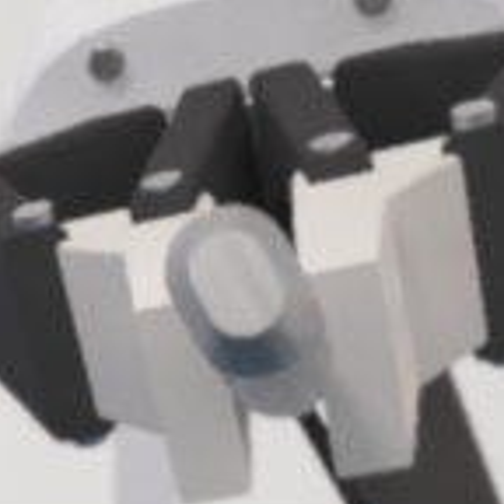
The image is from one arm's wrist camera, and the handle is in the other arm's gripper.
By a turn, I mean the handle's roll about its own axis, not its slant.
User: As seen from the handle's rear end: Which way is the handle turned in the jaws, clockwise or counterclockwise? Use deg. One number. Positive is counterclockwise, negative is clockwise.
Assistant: -19.1
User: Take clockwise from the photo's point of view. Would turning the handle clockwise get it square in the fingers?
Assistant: Yes
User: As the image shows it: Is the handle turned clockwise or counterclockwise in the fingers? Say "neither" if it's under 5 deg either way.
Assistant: Counterclockwise
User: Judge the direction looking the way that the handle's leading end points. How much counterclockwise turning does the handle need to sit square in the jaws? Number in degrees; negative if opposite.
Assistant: +19.1
